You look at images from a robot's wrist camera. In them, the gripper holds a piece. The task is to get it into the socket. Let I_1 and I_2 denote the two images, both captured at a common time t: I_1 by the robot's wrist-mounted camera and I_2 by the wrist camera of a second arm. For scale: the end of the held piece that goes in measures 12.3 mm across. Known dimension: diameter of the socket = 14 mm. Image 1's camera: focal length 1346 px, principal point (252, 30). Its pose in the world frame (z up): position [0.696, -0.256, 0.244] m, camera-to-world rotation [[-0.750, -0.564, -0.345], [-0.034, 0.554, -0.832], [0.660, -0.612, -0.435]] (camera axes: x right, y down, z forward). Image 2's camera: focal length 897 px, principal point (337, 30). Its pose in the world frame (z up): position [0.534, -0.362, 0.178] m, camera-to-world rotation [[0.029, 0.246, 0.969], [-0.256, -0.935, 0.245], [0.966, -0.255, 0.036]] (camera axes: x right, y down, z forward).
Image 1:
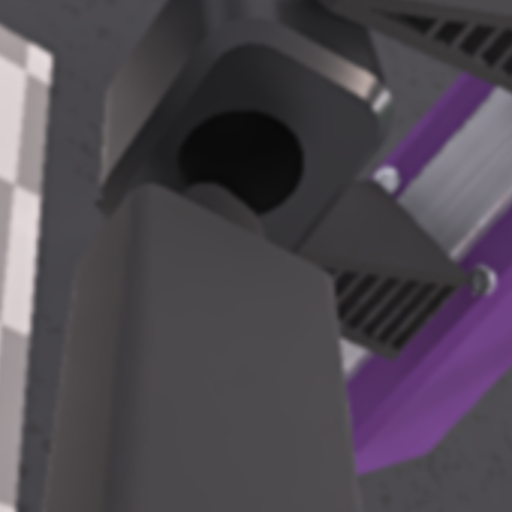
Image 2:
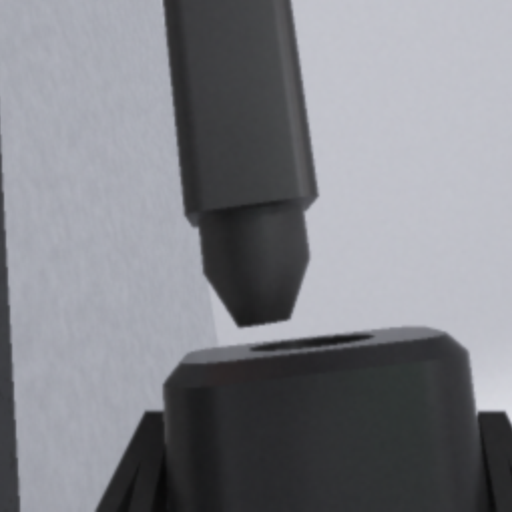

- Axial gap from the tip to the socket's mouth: 2.4 mm
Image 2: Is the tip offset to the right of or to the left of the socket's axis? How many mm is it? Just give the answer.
Left, 5.1 mm
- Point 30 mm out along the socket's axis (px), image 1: (260, 346)
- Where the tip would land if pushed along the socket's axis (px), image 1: (205, 193)
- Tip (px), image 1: (205, 205)
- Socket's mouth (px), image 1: (240, 165)
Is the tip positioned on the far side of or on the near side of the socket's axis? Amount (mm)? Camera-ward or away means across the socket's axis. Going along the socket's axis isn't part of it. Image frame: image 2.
Far side, 1.1 mm
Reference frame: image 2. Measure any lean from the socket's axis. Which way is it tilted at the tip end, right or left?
right
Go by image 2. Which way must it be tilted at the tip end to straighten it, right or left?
left
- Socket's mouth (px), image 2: (311, 342)
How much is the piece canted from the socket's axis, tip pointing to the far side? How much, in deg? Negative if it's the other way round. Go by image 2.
-1
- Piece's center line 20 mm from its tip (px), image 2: (243, 147)
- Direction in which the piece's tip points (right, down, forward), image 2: [0.15, 0.95, -0.26]
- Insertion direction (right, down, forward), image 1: [-0.07, -0.45, 0.89]
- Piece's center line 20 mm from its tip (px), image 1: (205, 330)
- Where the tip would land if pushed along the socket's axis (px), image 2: (266, 346)
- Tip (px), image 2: (264, 323)
